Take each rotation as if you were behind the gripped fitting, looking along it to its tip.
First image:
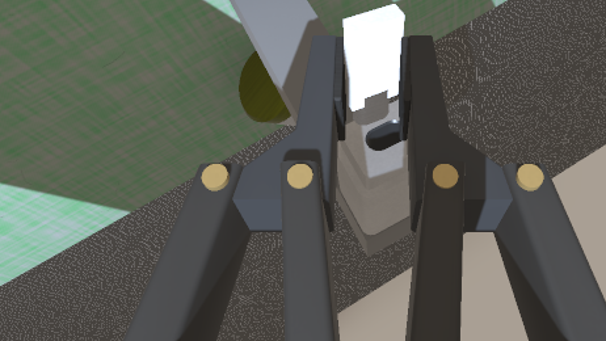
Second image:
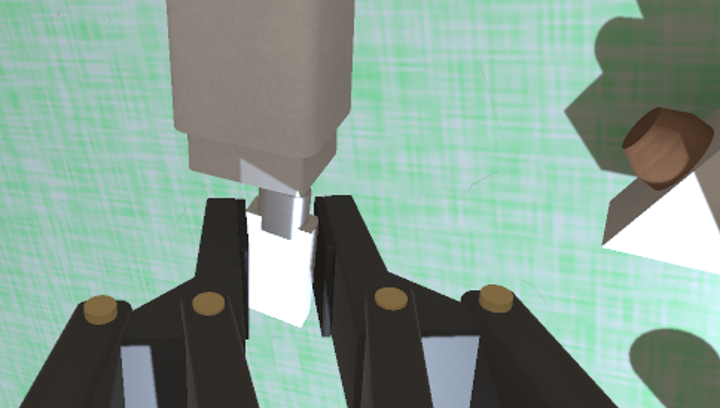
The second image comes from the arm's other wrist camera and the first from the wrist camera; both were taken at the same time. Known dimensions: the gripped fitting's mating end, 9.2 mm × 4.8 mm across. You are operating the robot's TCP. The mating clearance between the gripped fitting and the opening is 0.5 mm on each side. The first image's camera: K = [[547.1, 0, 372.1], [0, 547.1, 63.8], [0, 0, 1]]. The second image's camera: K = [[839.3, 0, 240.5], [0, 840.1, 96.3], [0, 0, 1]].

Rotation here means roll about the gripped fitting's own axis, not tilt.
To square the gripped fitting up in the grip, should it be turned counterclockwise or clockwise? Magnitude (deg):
28° clockwise
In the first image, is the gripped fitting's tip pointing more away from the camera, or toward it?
Away
